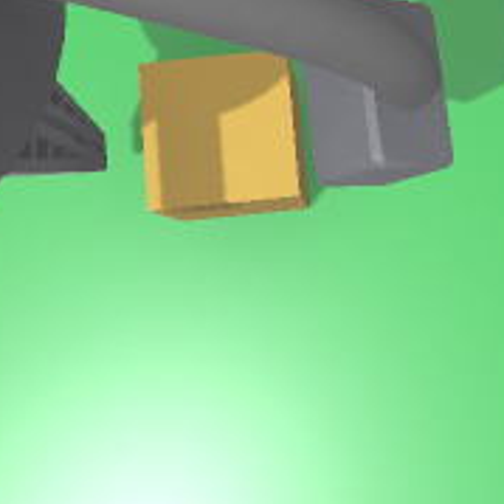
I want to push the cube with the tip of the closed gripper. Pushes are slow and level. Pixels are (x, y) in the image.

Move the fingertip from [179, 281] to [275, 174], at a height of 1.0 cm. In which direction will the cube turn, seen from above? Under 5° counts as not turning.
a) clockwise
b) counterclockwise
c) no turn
b
